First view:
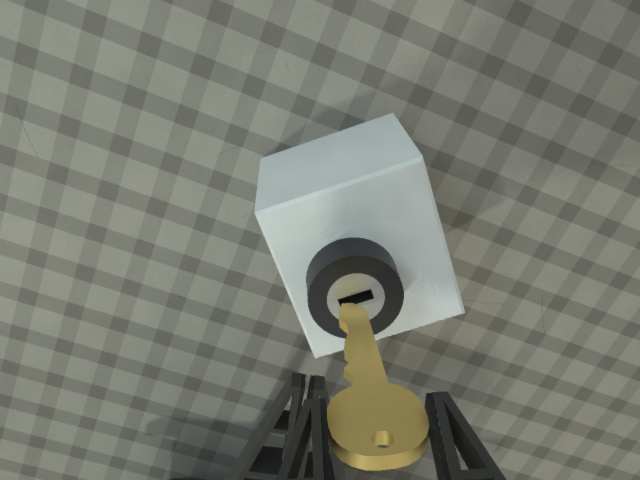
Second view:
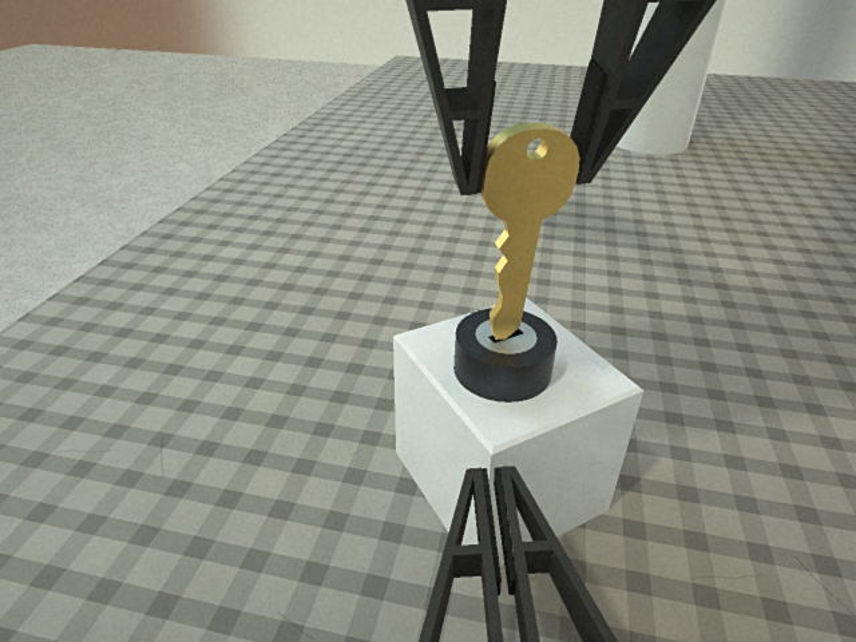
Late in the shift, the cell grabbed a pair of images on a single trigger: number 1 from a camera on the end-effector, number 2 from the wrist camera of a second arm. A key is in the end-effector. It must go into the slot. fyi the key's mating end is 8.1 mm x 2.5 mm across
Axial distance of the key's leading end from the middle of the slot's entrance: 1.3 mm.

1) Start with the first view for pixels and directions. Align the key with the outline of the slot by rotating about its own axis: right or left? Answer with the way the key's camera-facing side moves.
left
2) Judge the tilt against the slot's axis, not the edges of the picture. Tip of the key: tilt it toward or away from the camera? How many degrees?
Away, 3.0°
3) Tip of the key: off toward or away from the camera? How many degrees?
Toward, 3.0°
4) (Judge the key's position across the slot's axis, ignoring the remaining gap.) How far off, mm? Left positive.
2 mm
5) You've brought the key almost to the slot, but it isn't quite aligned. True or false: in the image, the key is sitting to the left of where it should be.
True
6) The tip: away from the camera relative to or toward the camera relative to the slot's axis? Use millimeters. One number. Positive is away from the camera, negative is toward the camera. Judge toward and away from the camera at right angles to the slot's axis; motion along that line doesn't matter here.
+1
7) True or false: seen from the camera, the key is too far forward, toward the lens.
False
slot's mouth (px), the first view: [355, 298]
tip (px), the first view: [347, 307]
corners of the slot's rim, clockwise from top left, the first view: [337, 299], [370, 288], [374, 298], [340, 308]
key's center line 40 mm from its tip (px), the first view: [378, 429]
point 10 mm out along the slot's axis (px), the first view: [360, 321]
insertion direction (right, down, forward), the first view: [-0.04, -0.43, 0.90]
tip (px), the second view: [499, 335]
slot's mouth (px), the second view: [506, 335]
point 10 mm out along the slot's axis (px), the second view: [510, 298]
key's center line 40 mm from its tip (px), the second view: [529, 167]
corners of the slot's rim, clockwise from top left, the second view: [487, 337], [517, 327], [524, 333], [494, 343]
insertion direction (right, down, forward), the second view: [-0.01, 0.82, 0.57]
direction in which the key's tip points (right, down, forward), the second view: [-0.07, 0.80, 0.59]
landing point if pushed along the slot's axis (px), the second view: [498, 340]
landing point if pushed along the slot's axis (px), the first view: [346, 304]
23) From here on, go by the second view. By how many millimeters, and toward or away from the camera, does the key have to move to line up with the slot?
2 mm away from the camera.
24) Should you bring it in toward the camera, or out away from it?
Out away from it
